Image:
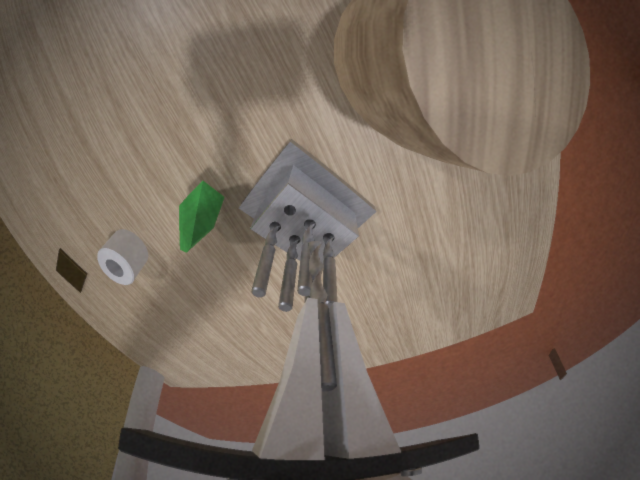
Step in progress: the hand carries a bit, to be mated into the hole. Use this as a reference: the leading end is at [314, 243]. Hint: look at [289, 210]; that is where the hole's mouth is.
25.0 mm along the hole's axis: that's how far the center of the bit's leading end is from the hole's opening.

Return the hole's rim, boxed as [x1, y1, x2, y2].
[283, 204, 296, 215]

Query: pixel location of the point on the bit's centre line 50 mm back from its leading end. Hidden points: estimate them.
[322, 349]

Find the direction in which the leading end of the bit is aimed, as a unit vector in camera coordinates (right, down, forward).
[-0.06, -0.59, 0.80]

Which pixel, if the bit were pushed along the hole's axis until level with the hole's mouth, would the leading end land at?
[316, 213]

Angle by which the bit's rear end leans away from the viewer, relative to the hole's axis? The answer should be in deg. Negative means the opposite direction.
0

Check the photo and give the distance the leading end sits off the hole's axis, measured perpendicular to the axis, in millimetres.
13.1 mm
